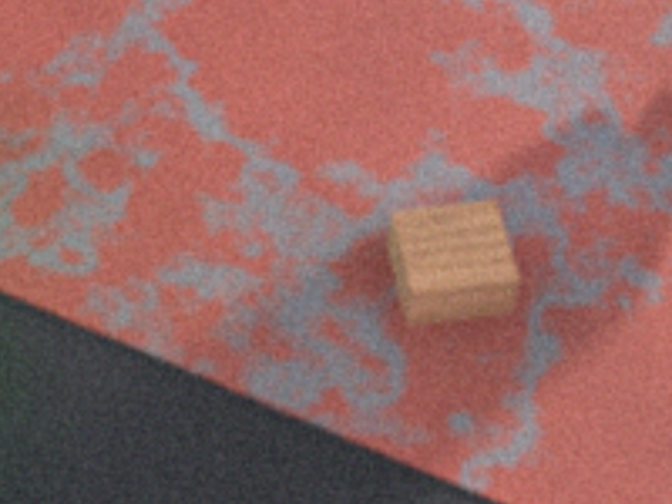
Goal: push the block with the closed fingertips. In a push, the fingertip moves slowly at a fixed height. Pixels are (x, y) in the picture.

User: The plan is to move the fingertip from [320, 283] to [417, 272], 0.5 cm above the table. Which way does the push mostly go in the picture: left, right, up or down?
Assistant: right

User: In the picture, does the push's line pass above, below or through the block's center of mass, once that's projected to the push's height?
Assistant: Through it

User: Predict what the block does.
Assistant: It slides along with almost no turn.
